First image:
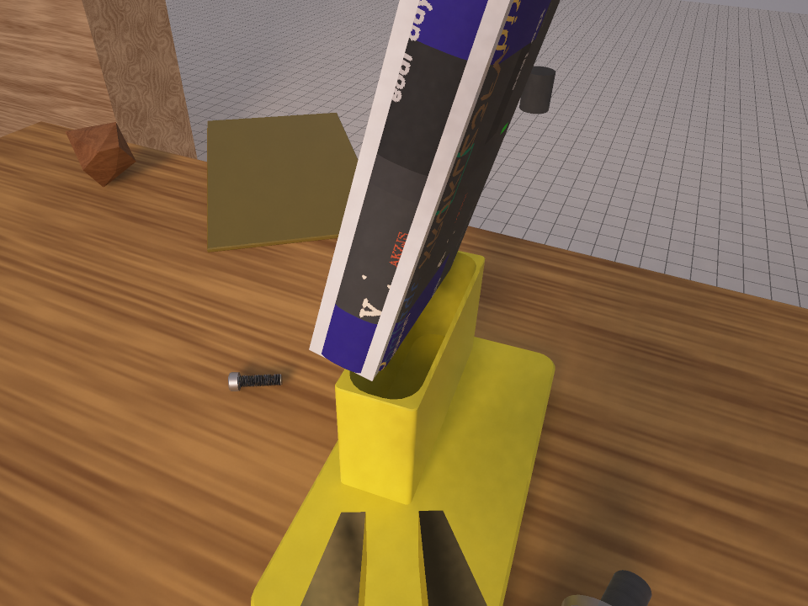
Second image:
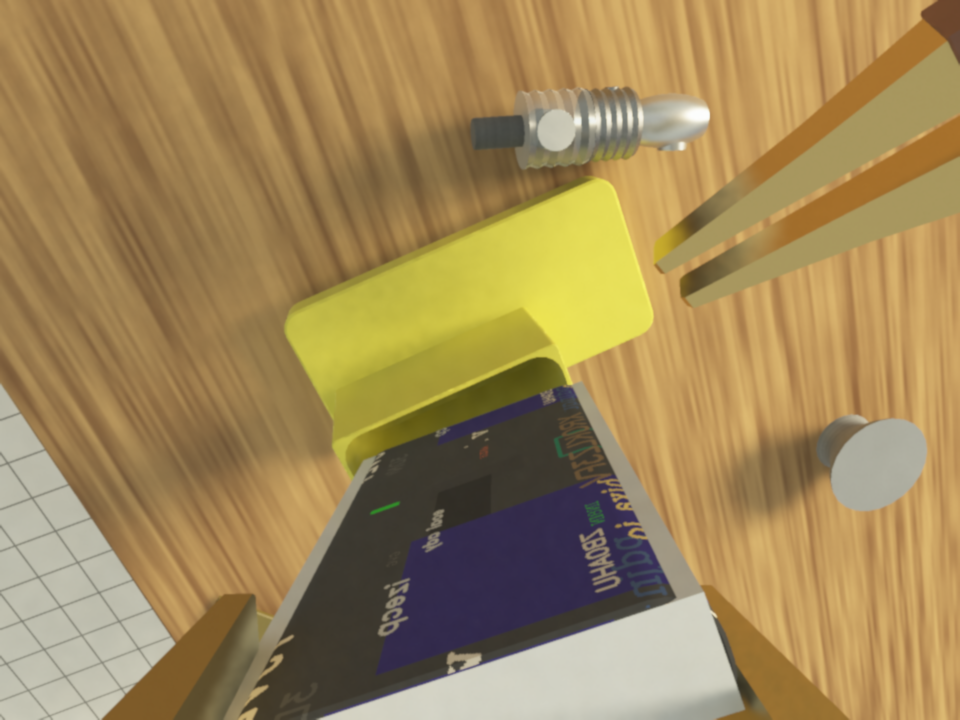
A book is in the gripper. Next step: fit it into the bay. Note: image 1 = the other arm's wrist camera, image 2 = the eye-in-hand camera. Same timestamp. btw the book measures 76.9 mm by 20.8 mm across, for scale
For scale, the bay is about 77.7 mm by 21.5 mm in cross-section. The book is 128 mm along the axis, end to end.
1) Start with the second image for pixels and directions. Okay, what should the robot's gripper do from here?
Swing the book's tail end 8 degrees to the right and 13 degrees away from the viewer, pivoting on its leading end. Move the book 5.3 mm to the left and 7.5 mm toward the viewer. Then push it straight in.
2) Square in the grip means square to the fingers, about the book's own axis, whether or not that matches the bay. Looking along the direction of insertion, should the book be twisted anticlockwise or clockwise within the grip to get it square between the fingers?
clockwise
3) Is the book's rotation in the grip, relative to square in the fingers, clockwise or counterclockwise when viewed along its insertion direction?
Counterclockwise
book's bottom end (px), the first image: (392, 298)
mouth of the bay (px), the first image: (420, 312)
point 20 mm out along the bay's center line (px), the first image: (423, 260)
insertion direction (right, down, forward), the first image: [-0.03, 0.78, 0.63]
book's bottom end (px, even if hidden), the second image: (482, 446)
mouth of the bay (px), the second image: (457, 423)
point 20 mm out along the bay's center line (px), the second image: (467, 452)
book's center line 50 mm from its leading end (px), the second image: (479, 508)
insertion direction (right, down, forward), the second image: [-0.17, -0.35, 0.92]
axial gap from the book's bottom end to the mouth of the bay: 6.8 mm
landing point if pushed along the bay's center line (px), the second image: (479, 437)
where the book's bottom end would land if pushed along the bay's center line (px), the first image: (391, 315)
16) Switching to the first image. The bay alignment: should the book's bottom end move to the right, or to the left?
right
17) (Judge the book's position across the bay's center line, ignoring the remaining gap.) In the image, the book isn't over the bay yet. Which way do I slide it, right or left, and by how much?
Right, 9.0 mm
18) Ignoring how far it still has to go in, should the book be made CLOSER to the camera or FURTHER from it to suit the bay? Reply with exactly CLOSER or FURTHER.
FURTHER
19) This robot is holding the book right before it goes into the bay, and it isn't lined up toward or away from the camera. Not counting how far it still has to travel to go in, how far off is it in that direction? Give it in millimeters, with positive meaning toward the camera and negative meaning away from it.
+1.9 mm
